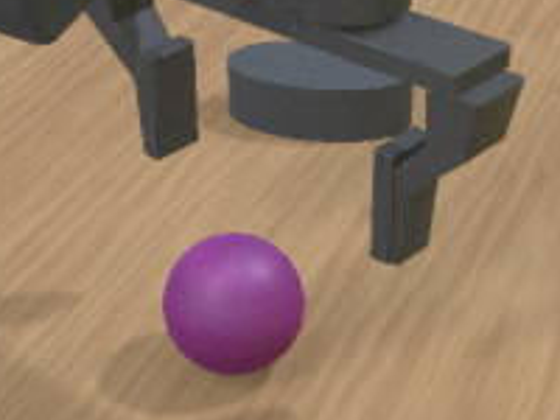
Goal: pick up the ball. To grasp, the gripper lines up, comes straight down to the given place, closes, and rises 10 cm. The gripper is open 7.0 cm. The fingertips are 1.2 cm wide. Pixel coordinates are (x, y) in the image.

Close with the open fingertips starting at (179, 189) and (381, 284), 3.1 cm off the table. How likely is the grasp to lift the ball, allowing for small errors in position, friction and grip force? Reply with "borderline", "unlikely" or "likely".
unlikely
